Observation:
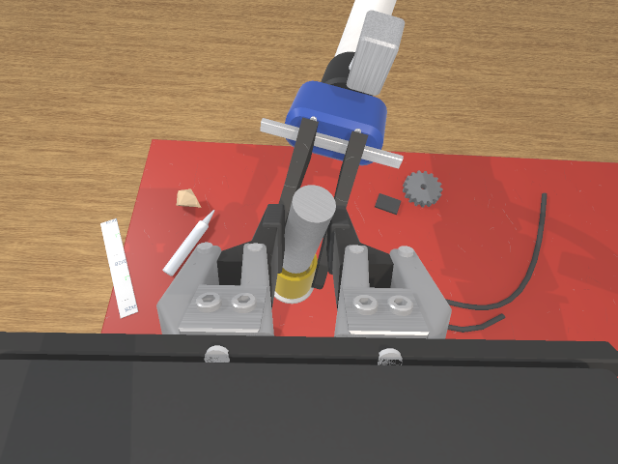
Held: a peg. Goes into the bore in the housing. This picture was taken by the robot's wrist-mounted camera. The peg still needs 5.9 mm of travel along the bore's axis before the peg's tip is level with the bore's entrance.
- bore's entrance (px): [294, 259]
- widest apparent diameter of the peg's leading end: 34 px
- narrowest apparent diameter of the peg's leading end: 30 px
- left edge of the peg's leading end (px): [278, 254]
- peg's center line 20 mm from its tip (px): [301, 238]
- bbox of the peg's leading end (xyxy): [278, 242, 311, 273]
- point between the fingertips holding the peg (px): [306, 228]
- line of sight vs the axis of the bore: 27 degrees
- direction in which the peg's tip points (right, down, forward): [-0.18, 0.47, 0.87]
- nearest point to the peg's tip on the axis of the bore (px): [295, 254]
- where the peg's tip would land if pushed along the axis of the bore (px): [294, 263]

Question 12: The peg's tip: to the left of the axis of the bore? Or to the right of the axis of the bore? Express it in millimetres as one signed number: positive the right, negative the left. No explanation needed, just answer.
0.2

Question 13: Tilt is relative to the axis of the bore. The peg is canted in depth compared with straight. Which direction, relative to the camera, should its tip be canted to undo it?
Toward the camera

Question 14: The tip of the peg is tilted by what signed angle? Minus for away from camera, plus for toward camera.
-3°

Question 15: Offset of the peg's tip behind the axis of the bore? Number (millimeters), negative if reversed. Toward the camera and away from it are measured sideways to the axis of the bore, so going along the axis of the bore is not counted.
-1.8

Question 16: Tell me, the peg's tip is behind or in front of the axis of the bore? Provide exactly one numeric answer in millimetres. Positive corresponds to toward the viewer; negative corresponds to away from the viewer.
1.8

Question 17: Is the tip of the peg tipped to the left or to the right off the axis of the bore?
left

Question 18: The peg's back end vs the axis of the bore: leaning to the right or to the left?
right
